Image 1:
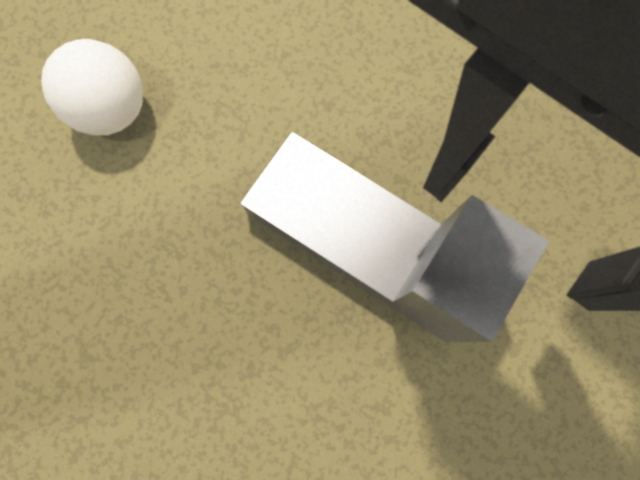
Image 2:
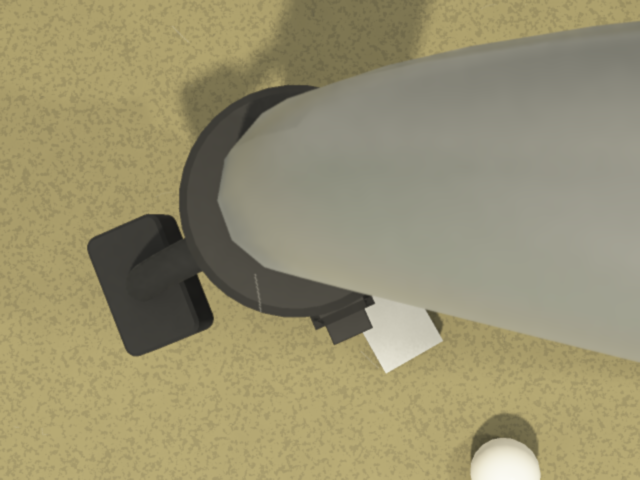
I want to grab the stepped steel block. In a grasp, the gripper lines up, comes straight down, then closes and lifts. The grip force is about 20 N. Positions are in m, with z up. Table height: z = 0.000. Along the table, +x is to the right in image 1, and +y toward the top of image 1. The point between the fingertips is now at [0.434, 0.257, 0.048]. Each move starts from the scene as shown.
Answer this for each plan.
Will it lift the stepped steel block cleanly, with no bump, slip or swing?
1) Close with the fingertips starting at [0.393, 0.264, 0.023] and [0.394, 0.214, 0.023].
No.
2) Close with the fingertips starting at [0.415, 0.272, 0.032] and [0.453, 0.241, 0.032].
Yes.
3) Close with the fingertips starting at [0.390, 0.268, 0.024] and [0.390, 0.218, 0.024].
No.
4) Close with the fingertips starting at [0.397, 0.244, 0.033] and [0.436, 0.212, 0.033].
Yes.
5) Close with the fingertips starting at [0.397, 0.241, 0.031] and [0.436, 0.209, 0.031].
Yes.
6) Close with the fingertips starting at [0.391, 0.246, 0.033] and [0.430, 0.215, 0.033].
Yes.
